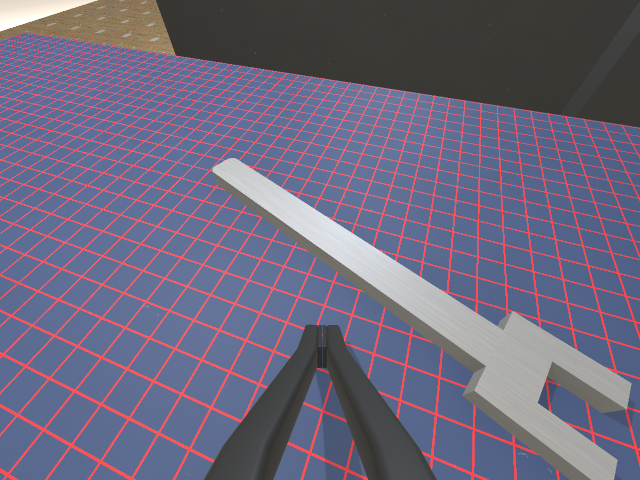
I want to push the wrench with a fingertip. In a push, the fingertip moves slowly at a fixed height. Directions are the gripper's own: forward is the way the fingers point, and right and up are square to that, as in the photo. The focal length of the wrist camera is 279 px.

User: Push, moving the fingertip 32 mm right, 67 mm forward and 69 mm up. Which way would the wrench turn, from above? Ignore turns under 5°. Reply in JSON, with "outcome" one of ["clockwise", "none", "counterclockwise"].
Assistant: {"outcome": "clockwise"}
